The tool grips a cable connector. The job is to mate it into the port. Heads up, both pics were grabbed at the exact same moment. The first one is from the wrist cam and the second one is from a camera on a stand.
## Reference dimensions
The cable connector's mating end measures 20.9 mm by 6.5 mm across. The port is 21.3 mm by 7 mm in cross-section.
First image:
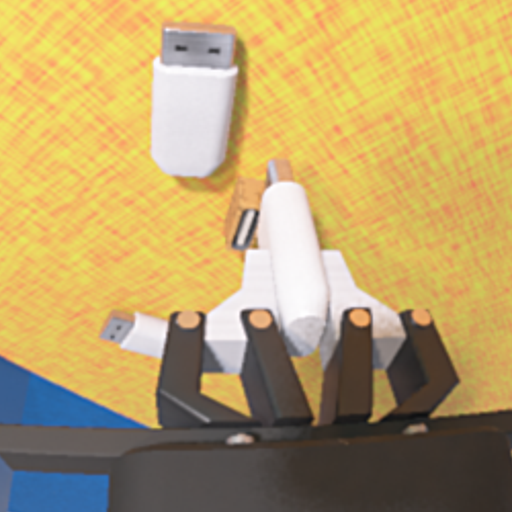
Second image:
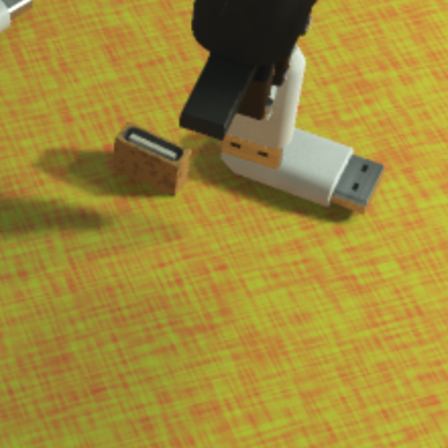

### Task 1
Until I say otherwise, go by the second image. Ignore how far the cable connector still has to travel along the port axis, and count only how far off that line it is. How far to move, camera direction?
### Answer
12.7 mm away from the camera.

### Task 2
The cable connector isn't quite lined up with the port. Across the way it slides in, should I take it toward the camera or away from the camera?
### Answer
away

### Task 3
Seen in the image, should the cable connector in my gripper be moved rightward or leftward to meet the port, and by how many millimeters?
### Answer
Leftward, 31.8 mm

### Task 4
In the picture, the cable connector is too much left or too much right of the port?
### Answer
Too much right

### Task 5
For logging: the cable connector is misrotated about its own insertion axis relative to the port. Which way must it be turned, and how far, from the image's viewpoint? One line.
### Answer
clockwise 9.0 degrees

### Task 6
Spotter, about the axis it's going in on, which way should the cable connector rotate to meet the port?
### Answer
Clockwise
